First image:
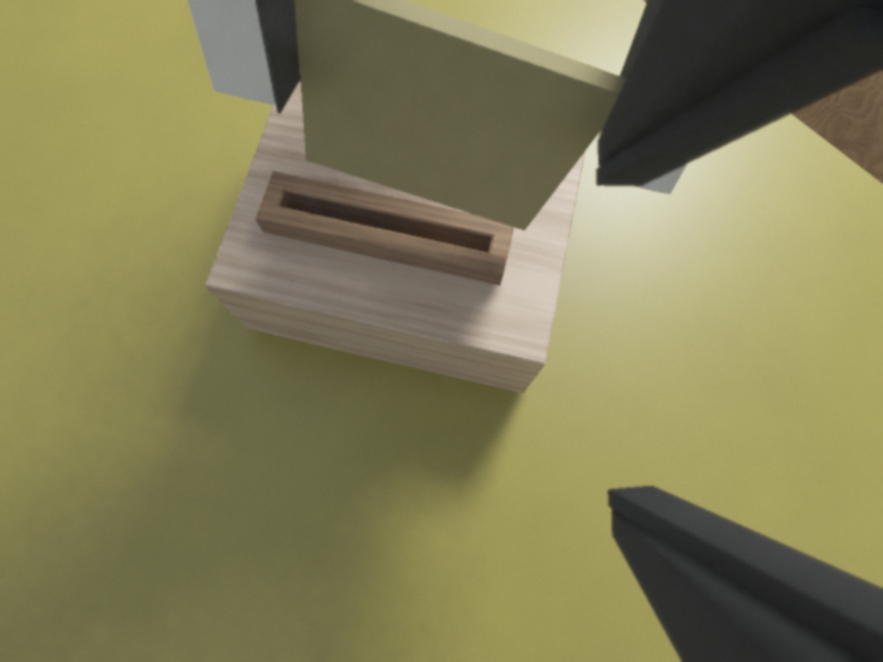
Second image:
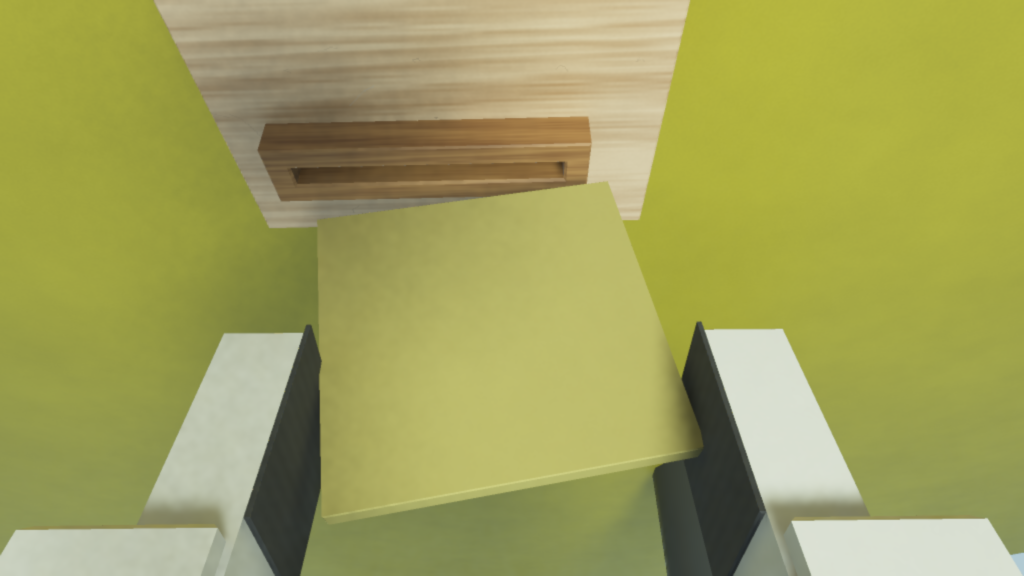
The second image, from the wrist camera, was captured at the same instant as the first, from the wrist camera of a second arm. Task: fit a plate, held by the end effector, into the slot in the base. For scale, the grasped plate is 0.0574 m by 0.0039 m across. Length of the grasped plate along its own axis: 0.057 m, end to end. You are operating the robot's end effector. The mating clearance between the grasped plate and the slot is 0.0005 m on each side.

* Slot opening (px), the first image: (385, 220)
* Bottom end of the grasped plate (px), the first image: (419, 190)
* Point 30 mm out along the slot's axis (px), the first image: (375, 159)
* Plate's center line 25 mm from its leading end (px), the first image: (435, 135)
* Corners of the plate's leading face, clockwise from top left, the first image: (310, 147), (527, 218), (524, 231), (305, 161)
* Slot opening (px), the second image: (428, 174)
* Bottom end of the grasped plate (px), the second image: (466, 205)
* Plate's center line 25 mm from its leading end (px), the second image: (486, 310)
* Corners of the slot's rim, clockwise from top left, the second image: (290, 169), (564, 163), (563, 179), (296, 185)
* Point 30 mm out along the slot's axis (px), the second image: (419, 289)
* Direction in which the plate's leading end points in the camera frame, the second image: [-0.18, -0.81, 0.56]
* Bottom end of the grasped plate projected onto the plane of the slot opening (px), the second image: (467, 159)
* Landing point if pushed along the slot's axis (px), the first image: (420, 214)

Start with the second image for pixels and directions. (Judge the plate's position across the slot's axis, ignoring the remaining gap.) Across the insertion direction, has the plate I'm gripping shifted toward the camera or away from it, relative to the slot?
It has shifted toward the camera.

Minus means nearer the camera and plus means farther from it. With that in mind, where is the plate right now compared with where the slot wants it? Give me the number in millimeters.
-5 mm

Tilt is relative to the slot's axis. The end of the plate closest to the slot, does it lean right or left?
It leans left.

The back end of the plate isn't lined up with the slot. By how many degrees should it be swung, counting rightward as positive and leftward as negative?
-9°

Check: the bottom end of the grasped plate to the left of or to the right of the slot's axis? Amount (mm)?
8 mm right

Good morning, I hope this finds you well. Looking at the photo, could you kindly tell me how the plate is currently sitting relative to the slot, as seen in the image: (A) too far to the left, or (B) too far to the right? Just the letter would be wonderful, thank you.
B

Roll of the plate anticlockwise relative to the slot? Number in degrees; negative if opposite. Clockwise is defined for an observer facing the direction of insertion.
-1
